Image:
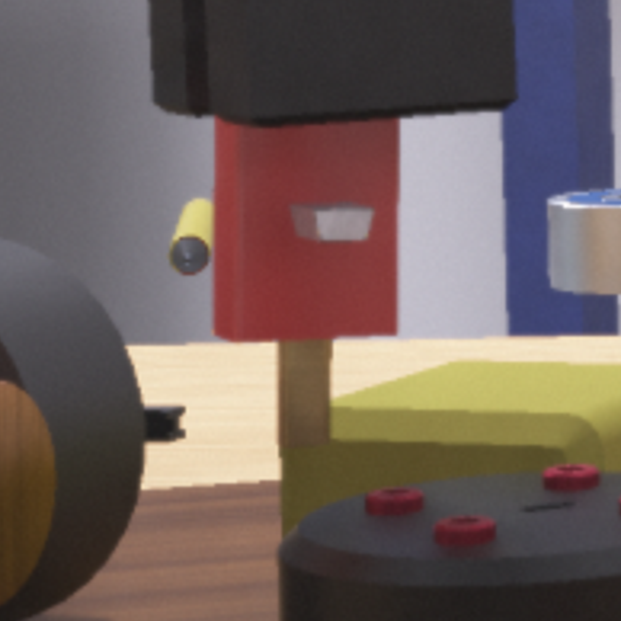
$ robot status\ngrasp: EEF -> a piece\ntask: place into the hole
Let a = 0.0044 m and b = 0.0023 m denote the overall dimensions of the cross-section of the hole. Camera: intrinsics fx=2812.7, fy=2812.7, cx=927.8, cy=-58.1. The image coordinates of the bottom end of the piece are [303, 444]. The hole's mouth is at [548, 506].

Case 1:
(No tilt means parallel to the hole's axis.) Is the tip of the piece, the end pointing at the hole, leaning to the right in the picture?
No

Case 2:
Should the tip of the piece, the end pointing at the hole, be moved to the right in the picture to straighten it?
Yes

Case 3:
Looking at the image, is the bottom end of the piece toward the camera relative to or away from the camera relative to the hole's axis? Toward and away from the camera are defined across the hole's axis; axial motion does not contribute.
away

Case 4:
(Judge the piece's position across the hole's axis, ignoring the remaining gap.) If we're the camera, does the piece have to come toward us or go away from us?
toward us

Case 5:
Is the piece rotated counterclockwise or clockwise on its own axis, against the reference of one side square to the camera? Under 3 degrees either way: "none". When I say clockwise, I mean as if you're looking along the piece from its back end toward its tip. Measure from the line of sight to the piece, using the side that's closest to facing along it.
counterclockwise

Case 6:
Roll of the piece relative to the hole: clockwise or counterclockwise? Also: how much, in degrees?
clockwise, 4 degrees

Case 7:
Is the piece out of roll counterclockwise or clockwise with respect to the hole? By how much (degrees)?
clockwise, 4 degrees
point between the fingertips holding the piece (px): [327, 111]
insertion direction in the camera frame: [0.03, 1.00, 0.00]
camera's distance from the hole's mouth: 21.8 cm
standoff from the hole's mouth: 4 mm
